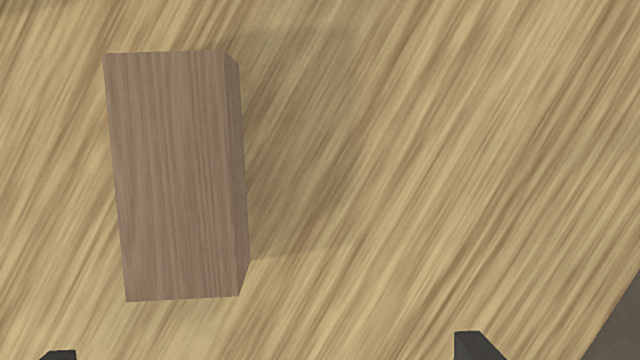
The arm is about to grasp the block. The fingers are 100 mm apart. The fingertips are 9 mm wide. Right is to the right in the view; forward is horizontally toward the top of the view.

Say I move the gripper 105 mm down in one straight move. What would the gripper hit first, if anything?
The block
